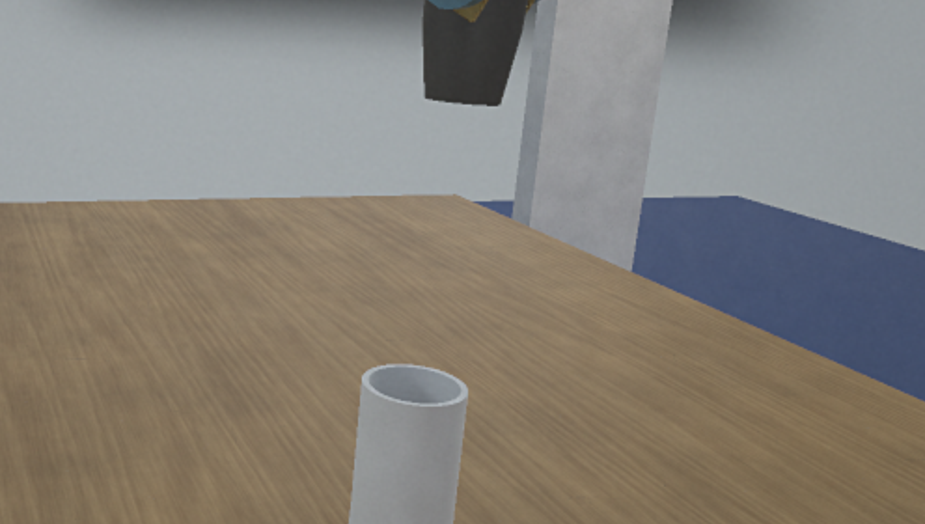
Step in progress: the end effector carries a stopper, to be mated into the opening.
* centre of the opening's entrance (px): (414, 384)
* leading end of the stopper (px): (462, 101)
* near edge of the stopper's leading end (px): (462, 104)
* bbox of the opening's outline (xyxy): [368, 366, 461, 403]
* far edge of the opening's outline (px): (416, 367)
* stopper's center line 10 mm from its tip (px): (468, 51)
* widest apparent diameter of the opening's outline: 94 px
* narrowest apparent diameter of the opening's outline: 35 px
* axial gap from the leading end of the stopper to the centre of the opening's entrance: 6.45 cm
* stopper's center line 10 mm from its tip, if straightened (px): (467, 51)
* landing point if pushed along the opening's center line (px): (430, 395)
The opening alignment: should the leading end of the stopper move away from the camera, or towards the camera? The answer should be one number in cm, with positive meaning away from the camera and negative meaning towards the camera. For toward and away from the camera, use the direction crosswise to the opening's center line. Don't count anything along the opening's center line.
0.52
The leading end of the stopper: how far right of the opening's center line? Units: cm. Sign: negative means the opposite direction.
0.38
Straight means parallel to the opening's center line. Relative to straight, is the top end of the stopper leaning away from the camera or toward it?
It leans 2 degrees away from the camera.
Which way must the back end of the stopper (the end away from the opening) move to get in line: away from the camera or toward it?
Toward it
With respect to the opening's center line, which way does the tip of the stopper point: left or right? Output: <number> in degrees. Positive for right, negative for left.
-1
